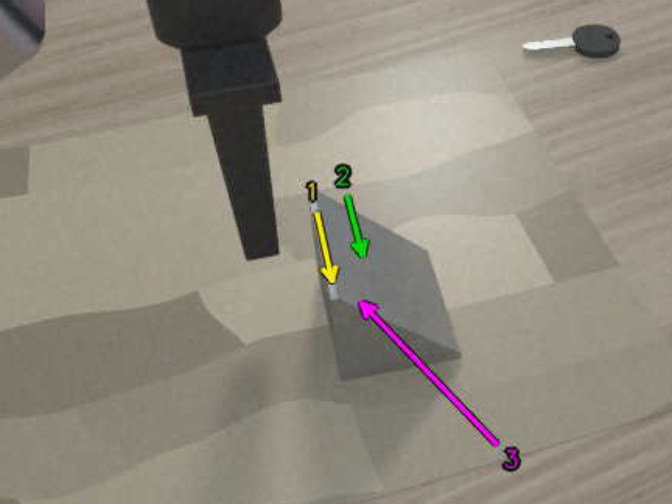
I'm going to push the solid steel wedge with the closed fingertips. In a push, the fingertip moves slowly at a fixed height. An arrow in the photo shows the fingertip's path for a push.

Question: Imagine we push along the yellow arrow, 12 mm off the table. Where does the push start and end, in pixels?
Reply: From (317, 213) to (332, 280)

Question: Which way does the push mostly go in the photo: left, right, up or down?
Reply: down

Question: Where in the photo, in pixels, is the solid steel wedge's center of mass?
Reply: (368, 290)

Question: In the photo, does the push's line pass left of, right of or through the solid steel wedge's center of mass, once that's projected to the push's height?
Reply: Left of it

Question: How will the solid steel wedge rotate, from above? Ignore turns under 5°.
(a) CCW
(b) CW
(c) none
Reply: a
